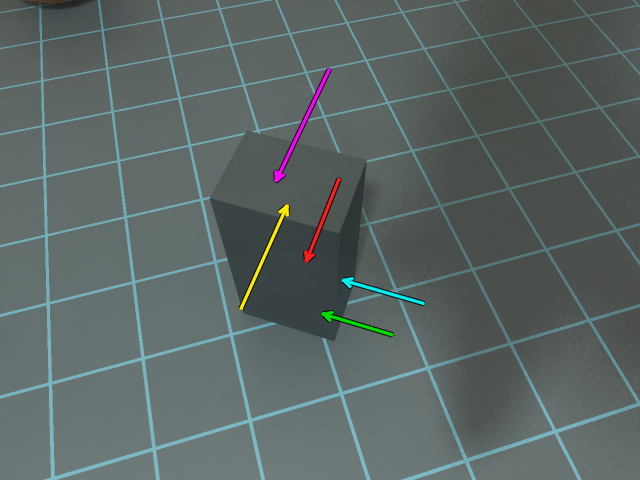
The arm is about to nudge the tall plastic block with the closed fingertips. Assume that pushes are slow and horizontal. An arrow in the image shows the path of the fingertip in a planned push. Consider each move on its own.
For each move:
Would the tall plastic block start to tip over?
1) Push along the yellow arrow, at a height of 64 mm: Yes
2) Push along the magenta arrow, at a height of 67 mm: Yes
